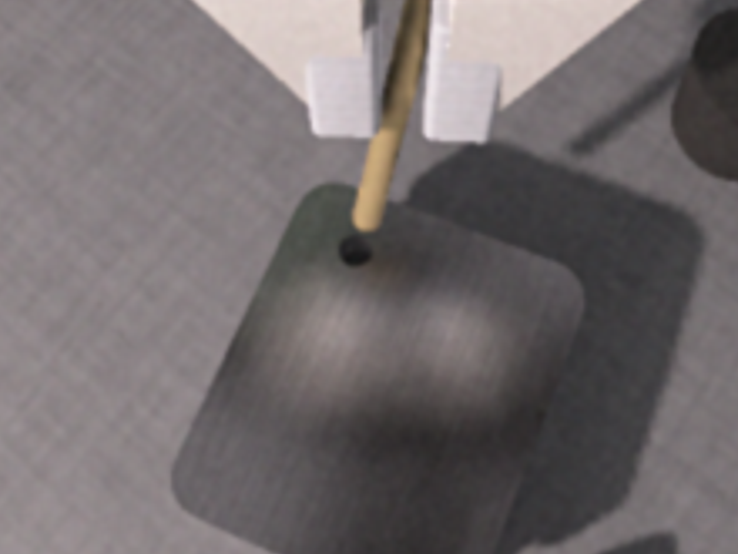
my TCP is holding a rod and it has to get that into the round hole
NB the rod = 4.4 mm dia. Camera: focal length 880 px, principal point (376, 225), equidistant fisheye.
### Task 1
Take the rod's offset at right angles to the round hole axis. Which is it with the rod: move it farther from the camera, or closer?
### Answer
Move it closer to the camera, 1.4 mm.
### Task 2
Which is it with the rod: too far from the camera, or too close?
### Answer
Too far from the camera, 1.4 mm.
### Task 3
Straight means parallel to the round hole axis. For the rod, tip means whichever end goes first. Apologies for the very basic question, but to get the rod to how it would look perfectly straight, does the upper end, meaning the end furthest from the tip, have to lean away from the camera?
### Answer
No
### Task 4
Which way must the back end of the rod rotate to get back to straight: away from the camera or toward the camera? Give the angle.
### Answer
Toward the camera, 13°
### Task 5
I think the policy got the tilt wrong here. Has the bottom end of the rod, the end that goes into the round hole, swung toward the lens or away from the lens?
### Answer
toward
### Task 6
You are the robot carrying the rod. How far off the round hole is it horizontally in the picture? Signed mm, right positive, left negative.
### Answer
+2.2 mm
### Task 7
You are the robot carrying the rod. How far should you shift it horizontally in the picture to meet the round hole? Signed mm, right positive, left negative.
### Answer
-2.2 mm
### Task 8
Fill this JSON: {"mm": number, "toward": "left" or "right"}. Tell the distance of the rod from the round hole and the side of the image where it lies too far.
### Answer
{"mm": 2.2, "toward": "right"}
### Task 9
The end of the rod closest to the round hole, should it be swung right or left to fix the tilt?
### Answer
It should be swung right.
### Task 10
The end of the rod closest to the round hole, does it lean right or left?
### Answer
It leans left.
